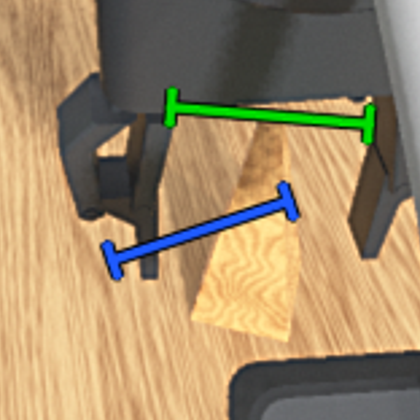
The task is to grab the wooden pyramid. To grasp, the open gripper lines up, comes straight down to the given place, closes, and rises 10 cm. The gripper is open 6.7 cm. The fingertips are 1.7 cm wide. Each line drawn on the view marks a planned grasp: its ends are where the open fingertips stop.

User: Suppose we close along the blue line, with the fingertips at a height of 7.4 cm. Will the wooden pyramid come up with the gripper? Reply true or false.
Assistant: false
